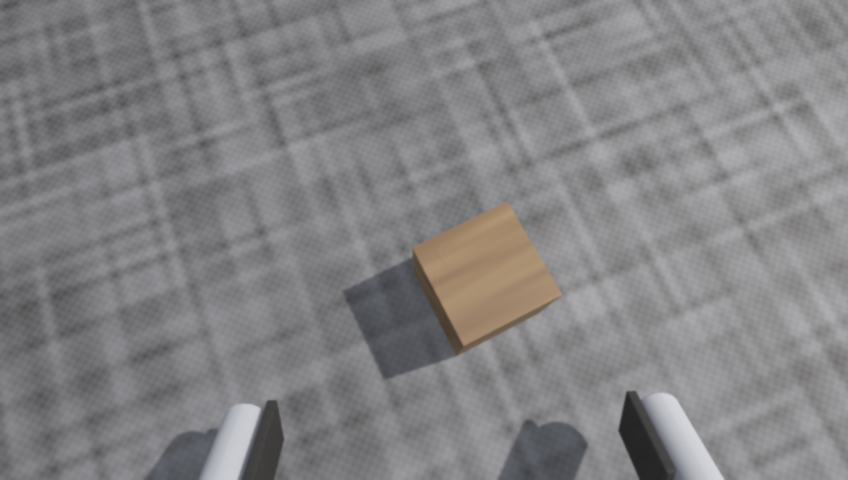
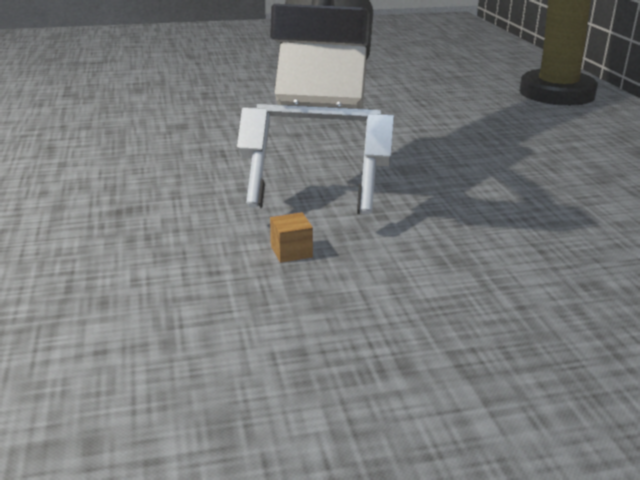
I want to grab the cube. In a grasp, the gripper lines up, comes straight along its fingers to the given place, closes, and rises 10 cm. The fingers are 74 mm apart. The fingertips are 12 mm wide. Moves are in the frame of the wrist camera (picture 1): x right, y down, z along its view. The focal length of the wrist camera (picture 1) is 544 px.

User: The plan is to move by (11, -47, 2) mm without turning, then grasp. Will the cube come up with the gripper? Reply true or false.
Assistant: false

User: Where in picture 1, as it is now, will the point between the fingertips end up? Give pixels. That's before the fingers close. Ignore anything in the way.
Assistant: (502, 198)
